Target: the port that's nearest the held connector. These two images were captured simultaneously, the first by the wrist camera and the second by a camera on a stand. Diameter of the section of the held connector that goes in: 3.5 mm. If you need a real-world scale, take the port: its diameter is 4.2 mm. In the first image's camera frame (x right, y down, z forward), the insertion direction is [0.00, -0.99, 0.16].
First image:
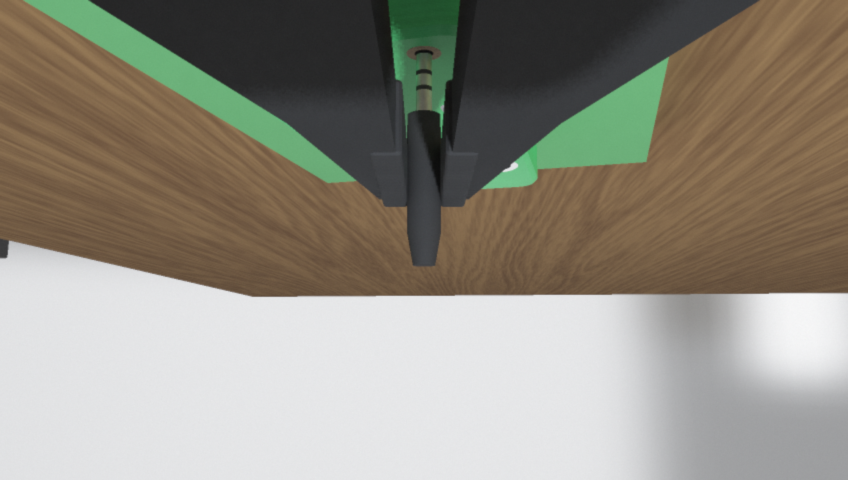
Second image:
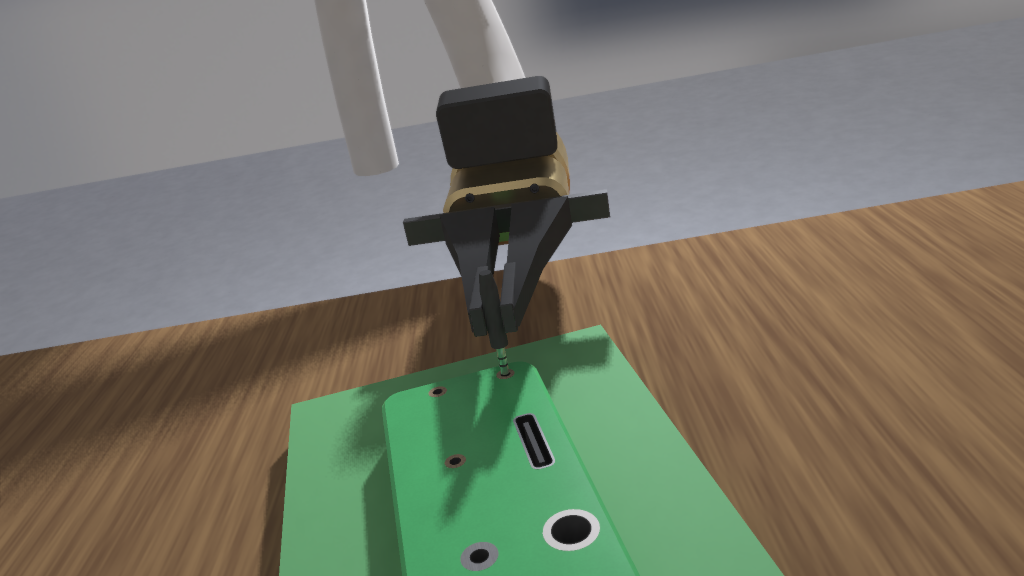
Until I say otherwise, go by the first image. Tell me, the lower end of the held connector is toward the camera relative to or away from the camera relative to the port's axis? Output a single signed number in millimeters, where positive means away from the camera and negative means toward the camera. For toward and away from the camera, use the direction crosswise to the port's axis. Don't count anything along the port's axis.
-0.1
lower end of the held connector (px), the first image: (423, 53)
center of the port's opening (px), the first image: (423, 53)
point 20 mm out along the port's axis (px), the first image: (423, 141)
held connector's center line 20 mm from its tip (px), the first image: (423, 142)
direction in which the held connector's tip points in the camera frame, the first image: [0.00, -0.99, 0.15]
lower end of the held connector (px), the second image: (505, 373)
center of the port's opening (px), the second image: (505, 374)
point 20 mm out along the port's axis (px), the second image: (497, 332)
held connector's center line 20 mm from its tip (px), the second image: (496, 331)
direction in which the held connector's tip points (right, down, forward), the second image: [0.17, 0.89, 0.43]
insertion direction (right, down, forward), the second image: [0.17, 0.89, 0.43]
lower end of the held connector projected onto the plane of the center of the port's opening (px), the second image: (505, 373)
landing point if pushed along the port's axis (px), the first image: (423, 53)
